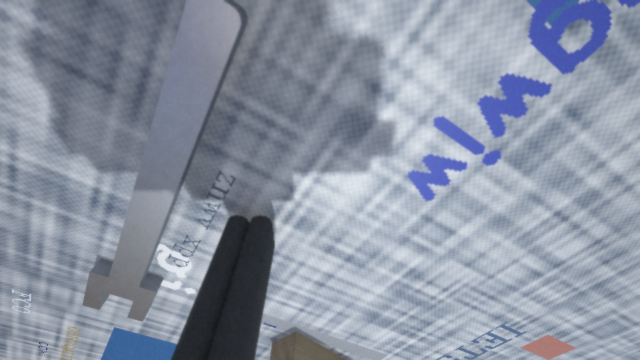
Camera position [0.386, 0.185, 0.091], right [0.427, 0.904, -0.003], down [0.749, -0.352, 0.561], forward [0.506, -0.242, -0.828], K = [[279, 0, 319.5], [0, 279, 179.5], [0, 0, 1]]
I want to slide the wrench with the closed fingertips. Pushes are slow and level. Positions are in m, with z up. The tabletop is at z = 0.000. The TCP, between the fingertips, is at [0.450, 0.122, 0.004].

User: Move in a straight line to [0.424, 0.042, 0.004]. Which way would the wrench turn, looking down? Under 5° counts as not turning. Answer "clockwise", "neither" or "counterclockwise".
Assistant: clockwise

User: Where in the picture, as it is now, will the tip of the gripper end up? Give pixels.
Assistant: [71, 247]

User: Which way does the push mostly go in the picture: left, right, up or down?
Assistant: left

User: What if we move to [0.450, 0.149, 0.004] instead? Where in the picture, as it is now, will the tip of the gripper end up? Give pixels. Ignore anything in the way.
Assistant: [309, 210]
